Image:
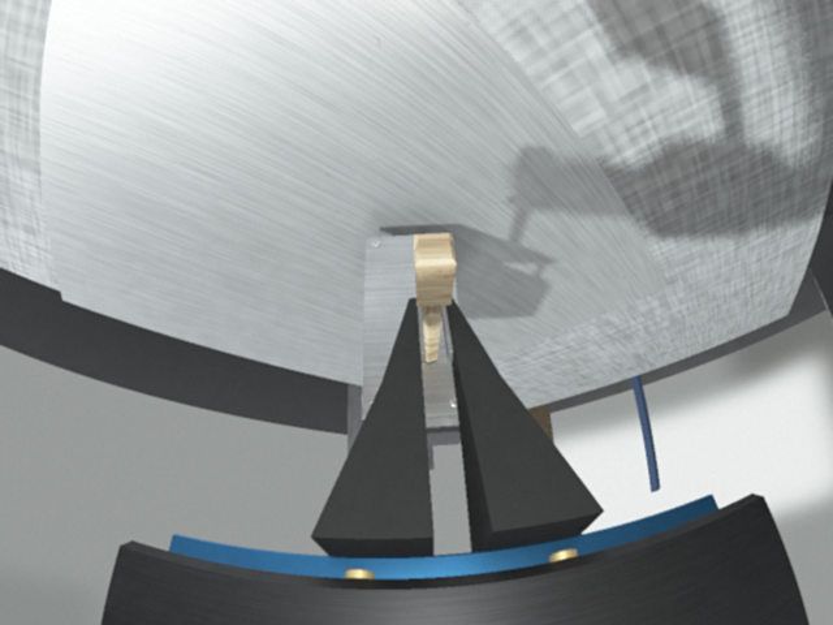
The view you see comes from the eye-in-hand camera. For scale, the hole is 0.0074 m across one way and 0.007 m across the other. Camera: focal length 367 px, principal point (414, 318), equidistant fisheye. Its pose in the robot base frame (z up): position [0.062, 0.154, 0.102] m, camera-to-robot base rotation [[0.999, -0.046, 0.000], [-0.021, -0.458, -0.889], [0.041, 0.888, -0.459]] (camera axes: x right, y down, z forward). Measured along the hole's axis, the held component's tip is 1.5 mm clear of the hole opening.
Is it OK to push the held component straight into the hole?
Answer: Yes. It's lined up and straight, so push it straight in.

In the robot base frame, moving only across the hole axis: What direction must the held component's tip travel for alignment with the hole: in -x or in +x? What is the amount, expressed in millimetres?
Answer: 0.1 mm -x

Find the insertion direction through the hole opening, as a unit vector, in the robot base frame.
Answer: [0.00, -1.00, 0.00]

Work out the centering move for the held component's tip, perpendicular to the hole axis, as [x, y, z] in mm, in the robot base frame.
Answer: [-0.1, 0.0, 0.1]

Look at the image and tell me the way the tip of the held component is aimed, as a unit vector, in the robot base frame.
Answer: [0.00, -1.00, 0.01]
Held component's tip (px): (430, 355)
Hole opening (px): (429, 356)
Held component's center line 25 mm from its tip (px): (431, 329)
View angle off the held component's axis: 22°
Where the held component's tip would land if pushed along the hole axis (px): (430, 356)
